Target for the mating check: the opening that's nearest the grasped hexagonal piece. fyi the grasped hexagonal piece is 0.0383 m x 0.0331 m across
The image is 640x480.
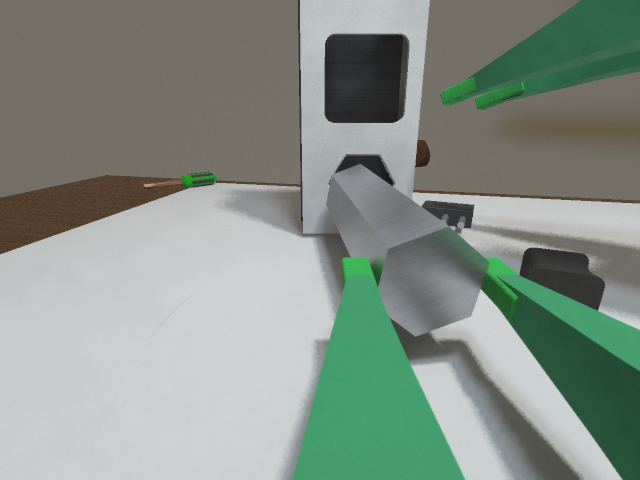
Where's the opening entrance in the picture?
x=361, y=184
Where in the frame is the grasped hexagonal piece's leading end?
x=354, y=193
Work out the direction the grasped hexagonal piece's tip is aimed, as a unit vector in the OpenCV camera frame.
[-0.09, -0.34, 0.94]
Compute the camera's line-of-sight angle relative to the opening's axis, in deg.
13°
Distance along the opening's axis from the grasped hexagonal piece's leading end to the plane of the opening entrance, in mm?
Unclear when looking along the axis: probably 0 to 18 mm. A look from the side would settle it.
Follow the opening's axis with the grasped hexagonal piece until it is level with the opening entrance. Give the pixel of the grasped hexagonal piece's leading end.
x=353, y=191
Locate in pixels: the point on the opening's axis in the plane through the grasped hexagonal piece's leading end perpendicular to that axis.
x=362, y=187
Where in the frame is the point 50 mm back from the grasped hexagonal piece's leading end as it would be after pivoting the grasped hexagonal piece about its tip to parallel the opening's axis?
x=363, y=214
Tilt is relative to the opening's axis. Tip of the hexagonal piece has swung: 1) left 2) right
1
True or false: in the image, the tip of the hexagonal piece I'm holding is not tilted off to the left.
False
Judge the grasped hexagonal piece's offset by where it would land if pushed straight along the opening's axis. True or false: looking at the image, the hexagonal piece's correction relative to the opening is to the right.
True
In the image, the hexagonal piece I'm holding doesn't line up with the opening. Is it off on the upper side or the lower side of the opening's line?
lower
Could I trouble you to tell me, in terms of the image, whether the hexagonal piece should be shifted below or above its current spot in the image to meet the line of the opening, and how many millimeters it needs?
Above, 4 mm
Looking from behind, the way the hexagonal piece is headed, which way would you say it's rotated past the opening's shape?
Counterclockwise.
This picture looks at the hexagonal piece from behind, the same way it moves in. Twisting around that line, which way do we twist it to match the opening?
Clockwise.
